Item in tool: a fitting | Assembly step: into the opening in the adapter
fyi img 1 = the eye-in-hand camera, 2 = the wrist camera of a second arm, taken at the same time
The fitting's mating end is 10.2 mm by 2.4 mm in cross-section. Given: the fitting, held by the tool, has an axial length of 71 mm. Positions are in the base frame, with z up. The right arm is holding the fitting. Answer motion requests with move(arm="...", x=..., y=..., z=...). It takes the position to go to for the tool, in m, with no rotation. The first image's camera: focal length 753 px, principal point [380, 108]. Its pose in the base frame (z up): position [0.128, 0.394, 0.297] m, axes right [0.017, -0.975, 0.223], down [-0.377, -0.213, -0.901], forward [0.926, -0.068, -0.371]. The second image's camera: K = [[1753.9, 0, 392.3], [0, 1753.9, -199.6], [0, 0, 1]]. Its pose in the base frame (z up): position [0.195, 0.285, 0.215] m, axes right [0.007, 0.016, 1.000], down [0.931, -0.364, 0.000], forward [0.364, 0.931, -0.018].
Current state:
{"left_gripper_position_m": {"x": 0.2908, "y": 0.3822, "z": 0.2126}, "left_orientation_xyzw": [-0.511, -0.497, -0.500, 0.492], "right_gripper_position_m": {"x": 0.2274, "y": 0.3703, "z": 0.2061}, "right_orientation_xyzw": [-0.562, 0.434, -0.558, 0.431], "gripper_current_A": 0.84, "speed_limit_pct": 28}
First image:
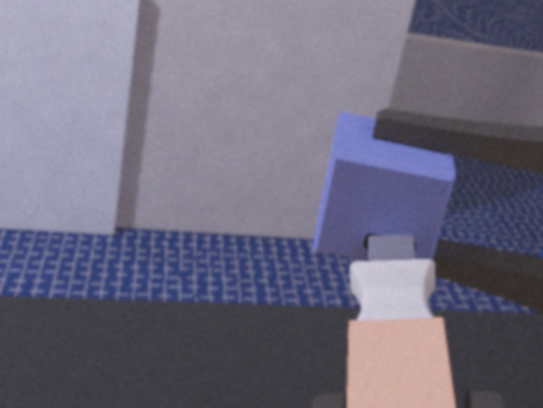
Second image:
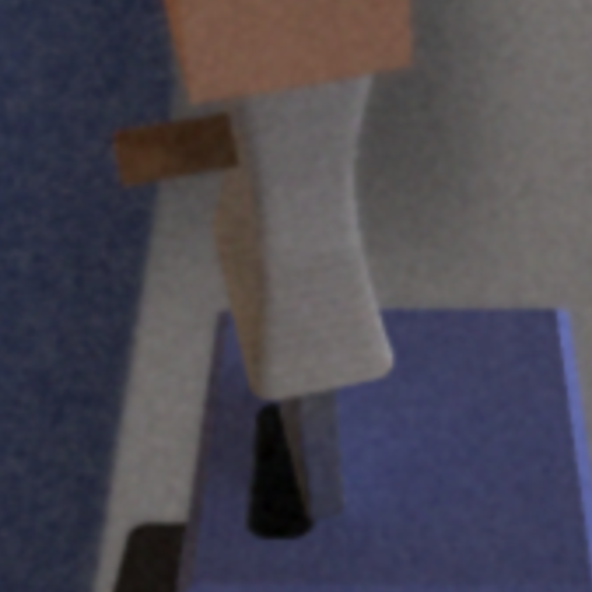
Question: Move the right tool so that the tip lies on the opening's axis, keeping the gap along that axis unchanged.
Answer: move(arm="right", x=0.2274, y=0.3701, z=0.2044)
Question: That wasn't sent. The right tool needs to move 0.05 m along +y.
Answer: move(arm="right", x=0.2274, y=0.4203, z=0.2061)
